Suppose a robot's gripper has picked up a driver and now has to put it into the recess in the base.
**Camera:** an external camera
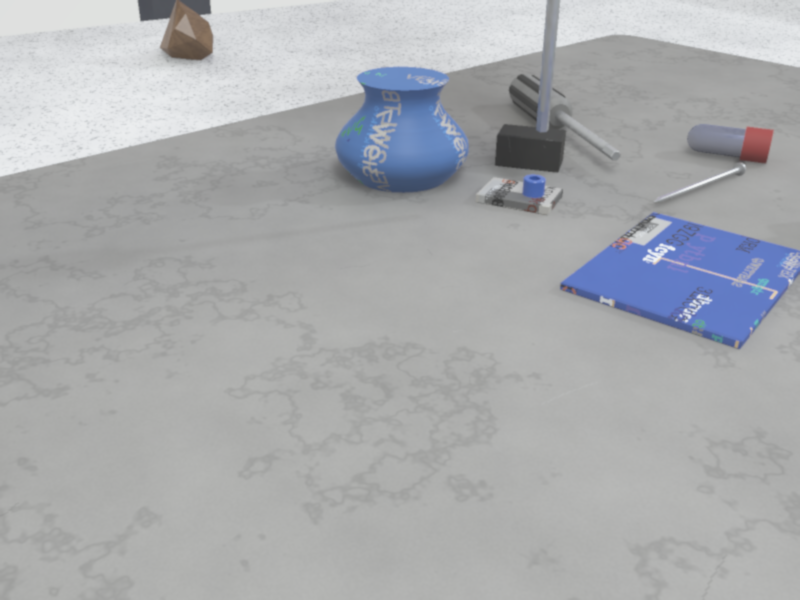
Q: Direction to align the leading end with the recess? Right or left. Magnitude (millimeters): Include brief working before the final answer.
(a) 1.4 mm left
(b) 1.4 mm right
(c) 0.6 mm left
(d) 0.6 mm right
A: Leading end at (542, 130), recess at (534, 178)
Gap along the axis ≈ 23.2 mm
Pushed straight in, it lands at (537, 180)
Its miss has a component of 3.1 px right
Scale that way ≈ 2.23 px/mm
Offset = 3.1 / 2.23 = 1.4 mm
Final answer: a
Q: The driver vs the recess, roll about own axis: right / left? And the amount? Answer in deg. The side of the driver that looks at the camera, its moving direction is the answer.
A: Can't tell exactly from this view: probably between 14° left and 23° right. A closer look or another angle would help.
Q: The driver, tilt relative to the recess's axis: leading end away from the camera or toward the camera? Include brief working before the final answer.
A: If it were straight, the driver would be seen about 73° from end-on
It's seen about 63° from end-on
Its top leans 73 - 63 = 10° toward the camera, so its leading end points away from the camera
Final answer: Away
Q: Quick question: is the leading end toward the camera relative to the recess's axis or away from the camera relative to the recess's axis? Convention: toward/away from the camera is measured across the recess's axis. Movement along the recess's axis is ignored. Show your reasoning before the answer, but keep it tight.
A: Leading end at (542, 130), recess at (534, 178)
Gap along the axis ≈ 23.2 mm
Pushed straight in, it lands at (537, 180)
Its miss has a component of 1.6 px toward the camera
Scale that way ≈ 0.78 px/mm
Offset = 1.6 / 0.78 = 2.1 mm
Final answer: Toward
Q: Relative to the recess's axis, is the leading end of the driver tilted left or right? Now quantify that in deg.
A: 0°
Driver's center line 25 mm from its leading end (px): (546, 76)
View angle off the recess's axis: 69°
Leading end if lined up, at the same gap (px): (539, 128)
